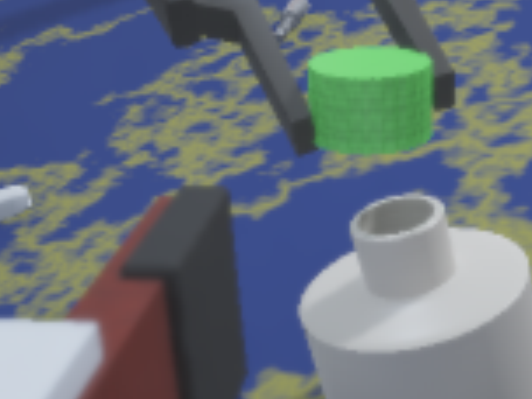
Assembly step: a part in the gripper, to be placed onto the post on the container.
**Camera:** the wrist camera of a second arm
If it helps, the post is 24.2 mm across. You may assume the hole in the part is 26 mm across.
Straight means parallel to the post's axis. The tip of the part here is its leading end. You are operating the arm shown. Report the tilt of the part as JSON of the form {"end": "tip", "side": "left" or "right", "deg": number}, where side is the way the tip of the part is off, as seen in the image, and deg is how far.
{"end": "tip", "side": "left", "deg": 11.3}

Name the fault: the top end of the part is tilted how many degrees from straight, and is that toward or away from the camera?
2.9 degrees away from the camera

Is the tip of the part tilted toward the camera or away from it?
toward

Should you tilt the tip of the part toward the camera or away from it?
away

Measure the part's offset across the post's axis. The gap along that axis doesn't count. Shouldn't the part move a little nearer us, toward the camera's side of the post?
Yes
